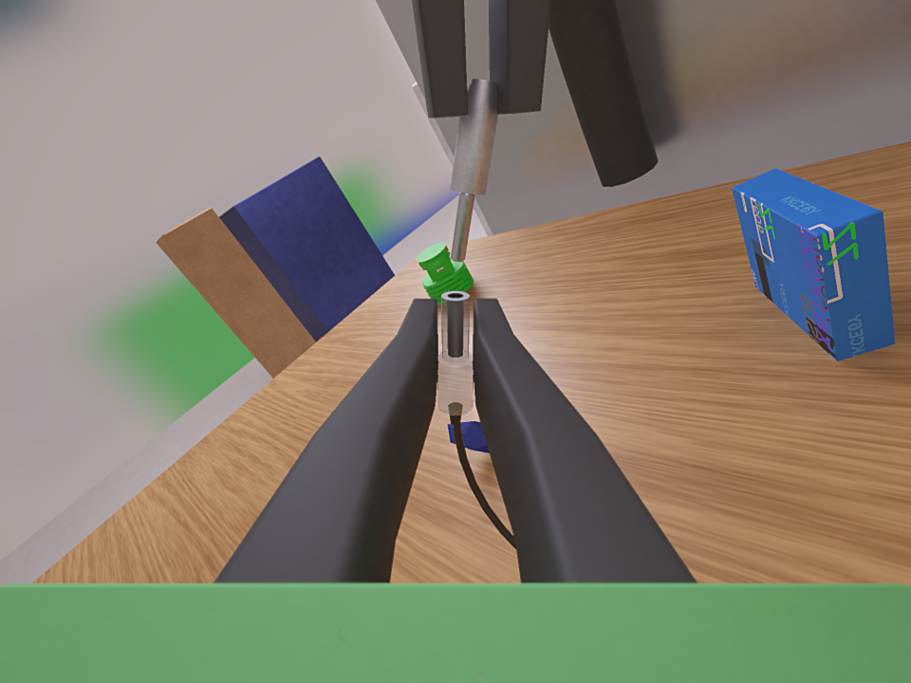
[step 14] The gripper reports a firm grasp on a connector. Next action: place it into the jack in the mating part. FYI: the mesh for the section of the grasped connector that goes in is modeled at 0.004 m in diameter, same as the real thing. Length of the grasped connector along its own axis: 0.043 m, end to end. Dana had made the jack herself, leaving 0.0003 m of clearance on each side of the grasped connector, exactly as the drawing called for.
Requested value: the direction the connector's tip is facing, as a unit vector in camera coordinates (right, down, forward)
[-0.14, 0.90, 0.41]
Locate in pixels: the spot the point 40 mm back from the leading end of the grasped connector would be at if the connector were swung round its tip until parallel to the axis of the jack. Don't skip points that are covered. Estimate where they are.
(457, 92)
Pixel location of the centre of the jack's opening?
(455, 295)
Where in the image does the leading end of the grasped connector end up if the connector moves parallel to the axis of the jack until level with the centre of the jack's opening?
(457, 293)
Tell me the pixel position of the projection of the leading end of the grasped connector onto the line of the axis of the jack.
(455, 262)
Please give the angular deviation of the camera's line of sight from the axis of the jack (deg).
70°
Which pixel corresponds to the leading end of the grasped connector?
(457, 260)
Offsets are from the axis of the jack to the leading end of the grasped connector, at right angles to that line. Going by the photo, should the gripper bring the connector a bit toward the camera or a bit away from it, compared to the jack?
A bit toward the camera, 2 mm.
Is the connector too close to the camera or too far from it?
Too far
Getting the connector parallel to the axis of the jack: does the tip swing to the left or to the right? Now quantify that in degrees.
right, 8°
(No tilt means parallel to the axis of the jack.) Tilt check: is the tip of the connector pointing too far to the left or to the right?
left
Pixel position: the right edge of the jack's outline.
(463, 295)
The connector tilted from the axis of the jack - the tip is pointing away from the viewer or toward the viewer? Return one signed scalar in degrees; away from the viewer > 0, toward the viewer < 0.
-1
